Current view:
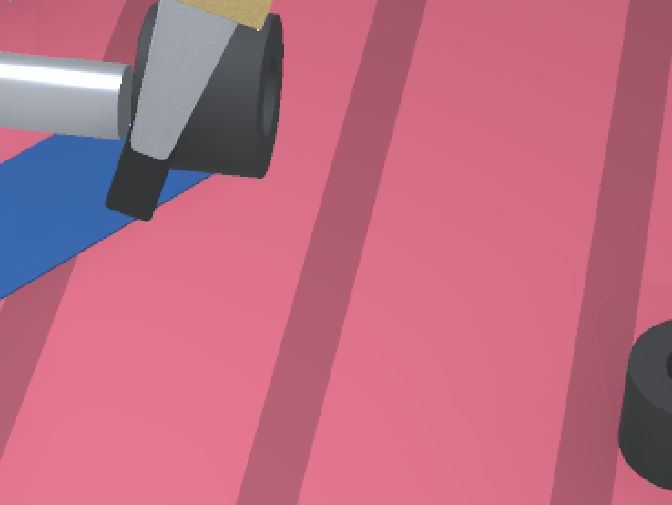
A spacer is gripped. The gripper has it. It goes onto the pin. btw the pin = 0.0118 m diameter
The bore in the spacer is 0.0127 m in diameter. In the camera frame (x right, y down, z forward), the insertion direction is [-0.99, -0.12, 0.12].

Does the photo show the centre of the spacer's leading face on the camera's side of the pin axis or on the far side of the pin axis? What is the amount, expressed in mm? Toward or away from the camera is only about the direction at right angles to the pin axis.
Far side, 6.9 mm
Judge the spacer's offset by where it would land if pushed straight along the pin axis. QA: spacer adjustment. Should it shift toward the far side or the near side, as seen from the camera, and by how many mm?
Near side, 6.9 mm
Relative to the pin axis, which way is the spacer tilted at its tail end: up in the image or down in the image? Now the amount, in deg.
0°
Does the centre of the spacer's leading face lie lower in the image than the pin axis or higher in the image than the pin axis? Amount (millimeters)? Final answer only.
Higher, 3.1 mm
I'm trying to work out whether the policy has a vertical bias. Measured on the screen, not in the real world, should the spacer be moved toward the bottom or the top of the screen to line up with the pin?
Bottom
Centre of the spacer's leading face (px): (148, 84)
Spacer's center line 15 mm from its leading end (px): (241, 93)
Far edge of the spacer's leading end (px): (163, 86)
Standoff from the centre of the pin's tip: 2.0 mm
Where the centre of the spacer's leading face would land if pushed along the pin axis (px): (136, 83)
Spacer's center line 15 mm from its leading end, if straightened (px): (241, 93)
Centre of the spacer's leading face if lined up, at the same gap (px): (137, 103)
